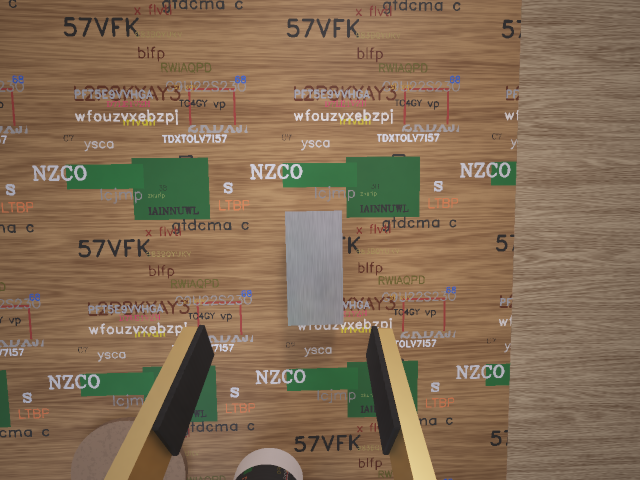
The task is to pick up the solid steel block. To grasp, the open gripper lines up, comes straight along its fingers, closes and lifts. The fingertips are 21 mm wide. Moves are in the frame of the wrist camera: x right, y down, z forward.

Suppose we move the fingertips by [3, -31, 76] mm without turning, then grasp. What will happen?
It's held firmly, and lifts cleanly.

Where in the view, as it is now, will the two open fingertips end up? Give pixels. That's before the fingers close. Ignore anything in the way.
[257, 257] and [352, 258]

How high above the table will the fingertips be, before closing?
16 mm
